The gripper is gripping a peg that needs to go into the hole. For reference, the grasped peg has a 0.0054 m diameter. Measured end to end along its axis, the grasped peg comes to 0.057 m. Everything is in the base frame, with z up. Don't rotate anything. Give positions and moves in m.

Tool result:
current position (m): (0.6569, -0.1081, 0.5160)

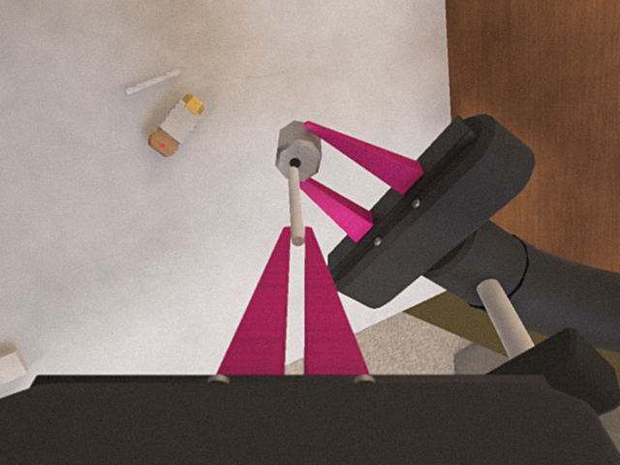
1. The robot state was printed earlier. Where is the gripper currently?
(0.6569, -0.1081, 0.5160)
